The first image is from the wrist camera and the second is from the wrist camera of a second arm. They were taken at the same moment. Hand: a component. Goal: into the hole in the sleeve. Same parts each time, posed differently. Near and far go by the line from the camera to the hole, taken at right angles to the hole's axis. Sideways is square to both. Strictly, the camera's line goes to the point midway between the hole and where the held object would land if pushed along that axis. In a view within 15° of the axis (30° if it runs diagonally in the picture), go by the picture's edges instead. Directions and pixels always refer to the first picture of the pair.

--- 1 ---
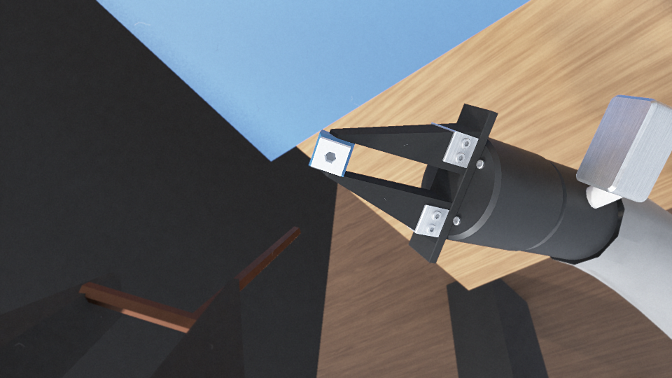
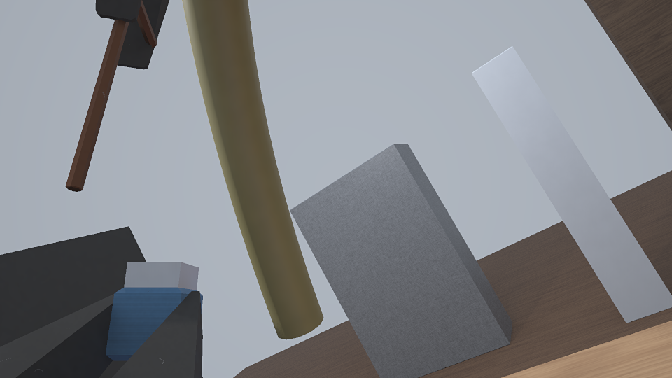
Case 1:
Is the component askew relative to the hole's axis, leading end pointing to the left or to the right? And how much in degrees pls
Right, 8°

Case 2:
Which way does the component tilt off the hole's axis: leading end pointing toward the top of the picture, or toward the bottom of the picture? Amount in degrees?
Down, 3°

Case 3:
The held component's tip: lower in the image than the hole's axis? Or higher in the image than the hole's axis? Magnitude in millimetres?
Lower, 29 mm

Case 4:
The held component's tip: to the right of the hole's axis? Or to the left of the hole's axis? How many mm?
Left, 13 mm
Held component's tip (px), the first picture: [296, 231]
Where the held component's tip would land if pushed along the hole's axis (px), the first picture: [303, 216]

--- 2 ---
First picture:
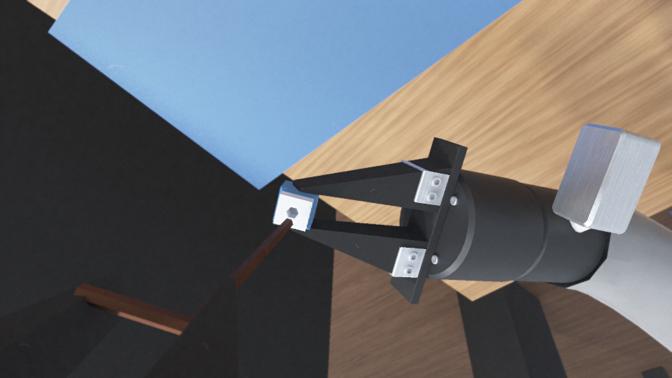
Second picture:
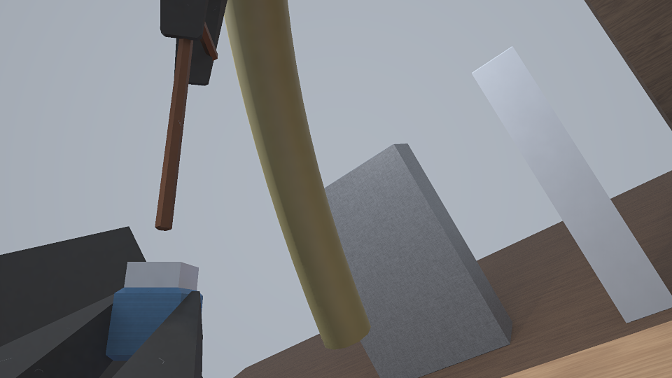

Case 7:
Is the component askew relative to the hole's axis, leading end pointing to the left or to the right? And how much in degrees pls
Right, 5°

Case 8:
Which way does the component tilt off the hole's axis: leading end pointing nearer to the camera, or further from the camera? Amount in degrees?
Nearer, 4°

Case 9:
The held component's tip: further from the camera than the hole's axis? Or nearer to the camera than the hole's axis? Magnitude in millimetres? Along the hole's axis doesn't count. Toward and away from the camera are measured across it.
Further, 2 mm
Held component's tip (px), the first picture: [288, 222]
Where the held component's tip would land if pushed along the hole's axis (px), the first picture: [292, 216]

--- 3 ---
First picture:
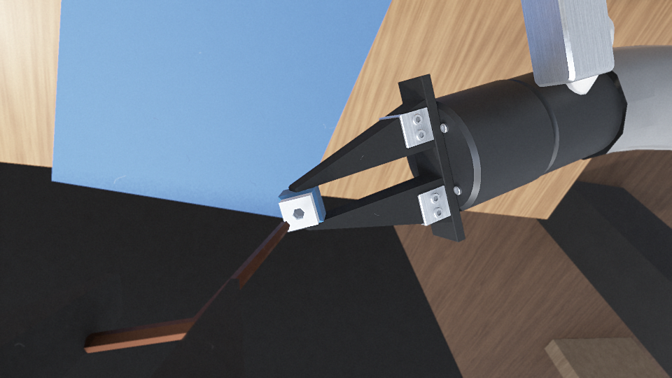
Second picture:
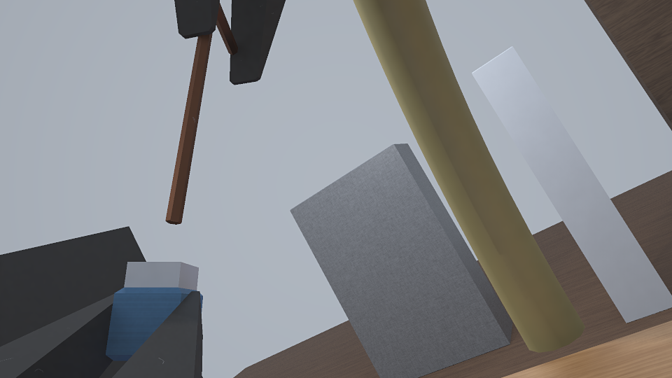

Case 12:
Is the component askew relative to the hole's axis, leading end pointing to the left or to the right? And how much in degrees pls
Right, 4°

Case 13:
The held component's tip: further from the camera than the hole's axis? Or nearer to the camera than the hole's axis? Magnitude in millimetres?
Further, 4 mm

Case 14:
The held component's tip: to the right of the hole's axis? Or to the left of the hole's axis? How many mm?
Left, 3 mm
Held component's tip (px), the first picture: [285, 225]
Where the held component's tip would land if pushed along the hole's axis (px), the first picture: [290, 217]
